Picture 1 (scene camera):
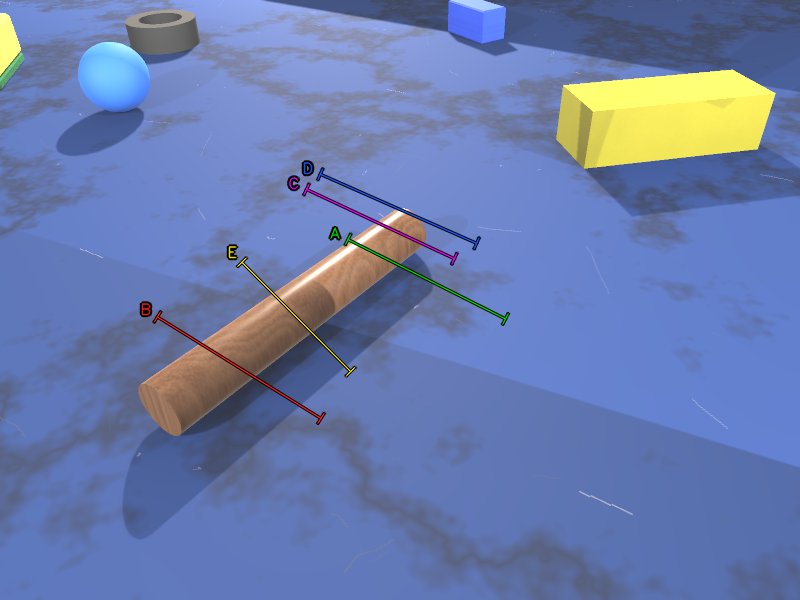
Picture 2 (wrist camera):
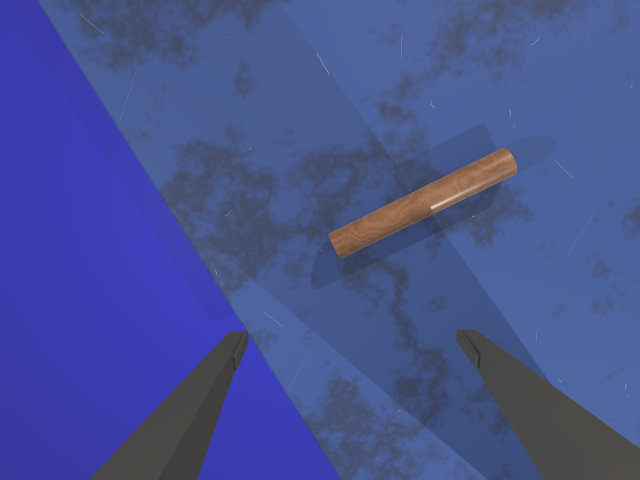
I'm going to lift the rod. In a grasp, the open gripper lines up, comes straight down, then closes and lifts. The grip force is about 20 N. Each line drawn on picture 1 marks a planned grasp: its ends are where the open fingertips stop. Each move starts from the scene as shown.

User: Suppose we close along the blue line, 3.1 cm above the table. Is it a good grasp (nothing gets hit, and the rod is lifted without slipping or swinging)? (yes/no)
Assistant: no

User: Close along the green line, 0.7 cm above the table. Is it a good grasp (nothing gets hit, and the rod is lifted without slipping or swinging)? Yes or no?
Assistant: Yes

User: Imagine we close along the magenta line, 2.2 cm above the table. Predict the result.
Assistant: The fingers miss it, and close on air.
